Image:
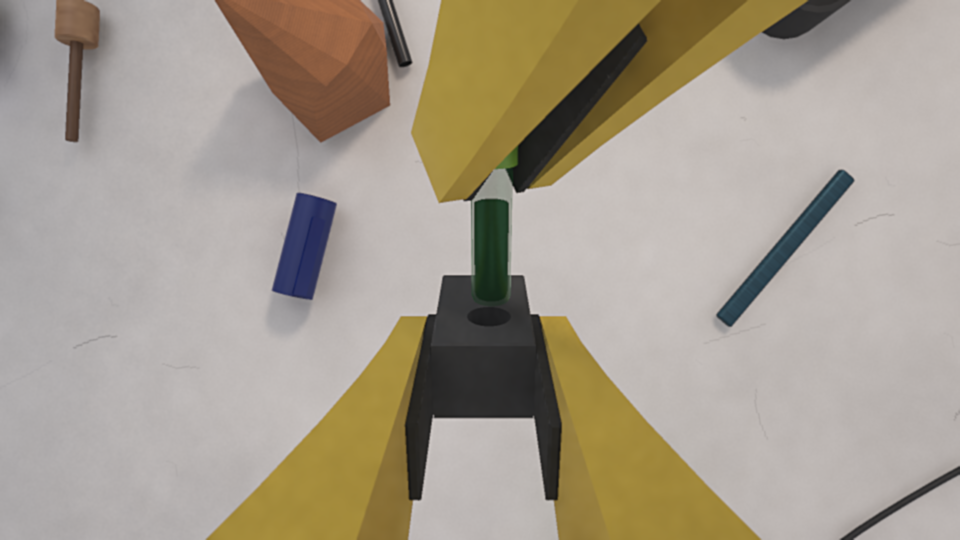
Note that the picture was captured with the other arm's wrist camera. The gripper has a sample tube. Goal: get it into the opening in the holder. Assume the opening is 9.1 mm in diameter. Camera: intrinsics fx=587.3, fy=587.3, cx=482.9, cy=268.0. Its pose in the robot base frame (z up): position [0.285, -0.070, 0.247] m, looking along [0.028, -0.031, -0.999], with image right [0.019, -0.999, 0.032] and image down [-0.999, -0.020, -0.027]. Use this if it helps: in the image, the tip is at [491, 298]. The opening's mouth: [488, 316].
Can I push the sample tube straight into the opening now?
Yes. It's lined up and straight, so slide it straight in.
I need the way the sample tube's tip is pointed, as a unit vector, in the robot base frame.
[-0.91, -0.03, -0.42]
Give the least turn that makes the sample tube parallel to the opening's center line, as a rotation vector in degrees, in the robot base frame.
[0, 2, 0]
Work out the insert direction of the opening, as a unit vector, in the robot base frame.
[-0.92, -0.03, -0.40]
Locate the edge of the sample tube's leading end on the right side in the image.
[508, 298]
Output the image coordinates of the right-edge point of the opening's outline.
[510, 316]
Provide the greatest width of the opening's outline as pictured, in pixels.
44
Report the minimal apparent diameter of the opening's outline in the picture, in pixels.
20
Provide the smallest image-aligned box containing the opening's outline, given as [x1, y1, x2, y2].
[467, 306, 510, 326]
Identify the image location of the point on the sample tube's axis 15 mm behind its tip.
[491, 229]
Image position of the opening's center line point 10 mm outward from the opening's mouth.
[489, 271]
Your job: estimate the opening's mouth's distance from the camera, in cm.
12.2 cm
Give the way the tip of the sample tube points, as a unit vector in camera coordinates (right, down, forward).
[0.00, 0.92, 0.40]
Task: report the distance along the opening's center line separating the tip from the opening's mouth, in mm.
4.0
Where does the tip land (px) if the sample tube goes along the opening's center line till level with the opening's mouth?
[490, 315]
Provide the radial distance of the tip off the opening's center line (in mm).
0.5
